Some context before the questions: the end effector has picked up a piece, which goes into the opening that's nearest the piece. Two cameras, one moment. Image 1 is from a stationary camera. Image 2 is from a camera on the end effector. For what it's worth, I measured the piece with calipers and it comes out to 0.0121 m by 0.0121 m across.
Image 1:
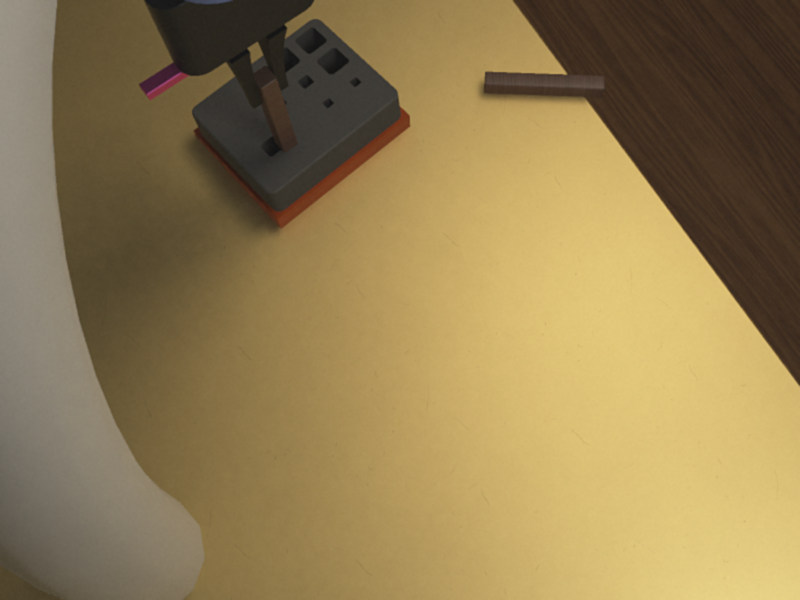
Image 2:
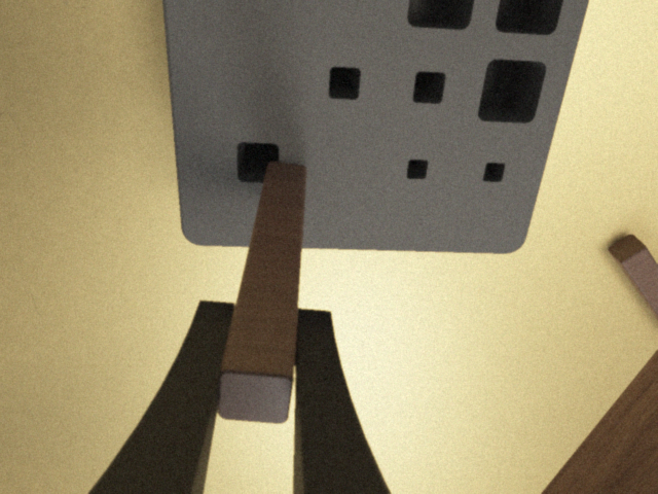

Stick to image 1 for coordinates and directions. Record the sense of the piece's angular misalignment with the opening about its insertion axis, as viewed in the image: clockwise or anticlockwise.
clockwise

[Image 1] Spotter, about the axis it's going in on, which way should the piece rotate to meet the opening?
Counterclockwise

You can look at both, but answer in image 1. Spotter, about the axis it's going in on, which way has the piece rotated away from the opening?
Clockwise

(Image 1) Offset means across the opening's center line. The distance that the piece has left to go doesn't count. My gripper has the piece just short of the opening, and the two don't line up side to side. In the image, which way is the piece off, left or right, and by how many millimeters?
Right, 10 mm

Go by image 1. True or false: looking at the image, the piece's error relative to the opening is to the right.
True

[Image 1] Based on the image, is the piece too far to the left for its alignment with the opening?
No

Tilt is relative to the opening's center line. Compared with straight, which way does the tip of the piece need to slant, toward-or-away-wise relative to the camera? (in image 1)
Toward the camera

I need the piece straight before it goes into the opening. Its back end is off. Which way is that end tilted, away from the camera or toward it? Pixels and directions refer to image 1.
Toward the camera.
